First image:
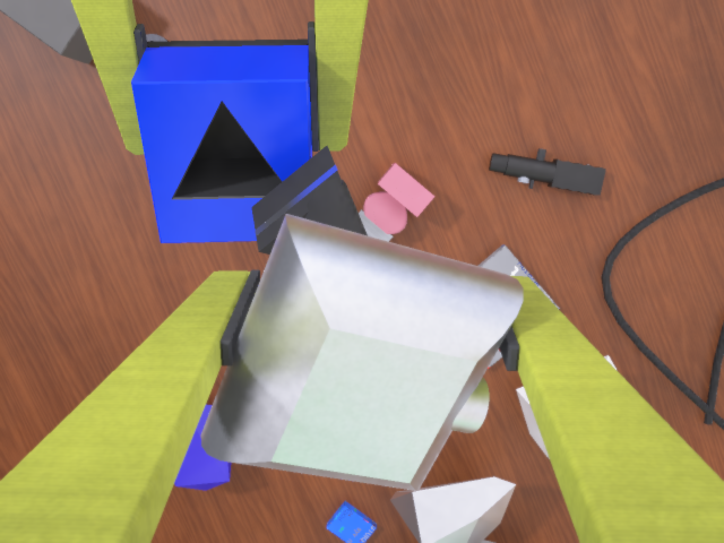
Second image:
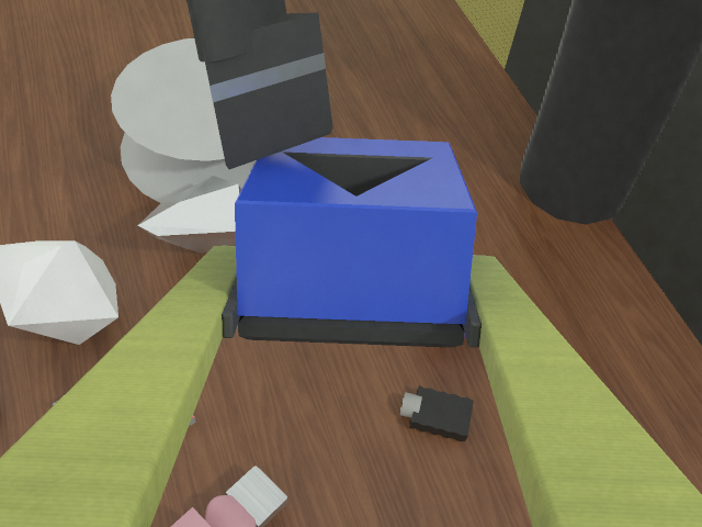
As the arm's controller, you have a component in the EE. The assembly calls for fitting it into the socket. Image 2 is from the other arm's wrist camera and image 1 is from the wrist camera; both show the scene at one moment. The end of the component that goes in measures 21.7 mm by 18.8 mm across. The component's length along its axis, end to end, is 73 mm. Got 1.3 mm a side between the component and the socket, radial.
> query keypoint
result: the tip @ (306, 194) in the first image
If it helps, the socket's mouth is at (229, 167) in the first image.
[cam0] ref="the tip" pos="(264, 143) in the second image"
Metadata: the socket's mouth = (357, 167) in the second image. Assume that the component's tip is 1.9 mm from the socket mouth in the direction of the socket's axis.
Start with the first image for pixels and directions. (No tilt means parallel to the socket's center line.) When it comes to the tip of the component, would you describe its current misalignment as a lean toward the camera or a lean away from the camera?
Away
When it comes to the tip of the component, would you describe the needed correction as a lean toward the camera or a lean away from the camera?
Toward
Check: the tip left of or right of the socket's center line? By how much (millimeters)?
Right, 17.4 mm
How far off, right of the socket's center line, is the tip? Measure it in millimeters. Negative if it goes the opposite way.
+17.4
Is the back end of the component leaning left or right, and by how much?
Right, 7°
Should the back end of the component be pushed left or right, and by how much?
Left, 7°
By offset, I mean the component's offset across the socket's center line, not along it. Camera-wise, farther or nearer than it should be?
Farther
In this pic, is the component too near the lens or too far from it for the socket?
Too far
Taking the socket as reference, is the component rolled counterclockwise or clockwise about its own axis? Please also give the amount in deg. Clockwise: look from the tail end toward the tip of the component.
Clockwise, 23 deg
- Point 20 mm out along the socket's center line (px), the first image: (220, 217)
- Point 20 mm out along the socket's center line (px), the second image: (361, 46)
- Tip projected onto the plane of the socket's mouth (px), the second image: (264, 154)
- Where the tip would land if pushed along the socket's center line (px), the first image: (306, 189)
